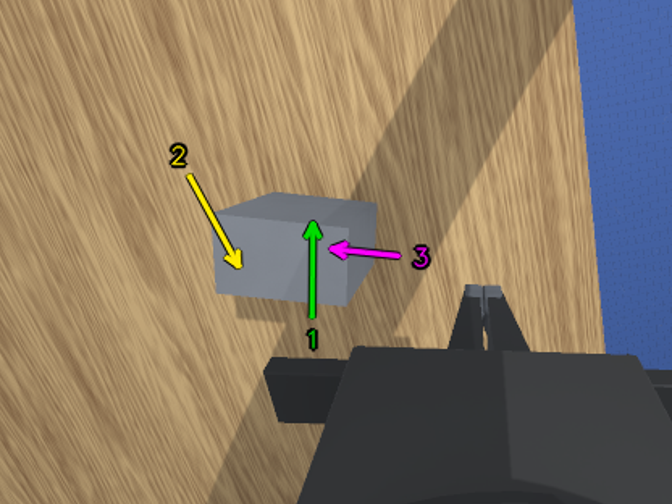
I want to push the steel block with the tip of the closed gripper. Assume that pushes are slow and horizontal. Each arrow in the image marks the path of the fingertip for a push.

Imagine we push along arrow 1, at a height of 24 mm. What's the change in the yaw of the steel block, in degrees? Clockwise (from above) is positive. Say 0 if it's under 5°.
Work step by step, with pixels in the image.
The push goes from [312, 316] to [312, 223].
In the image, it goes mostly up.
The center of mass is at [306, 242]. Projected to the push's height, it's at [312, 237].
The push's line passes through the center of mass.
Pushing up, through the center of mass, slides it with almost no turn.
Answer: 0
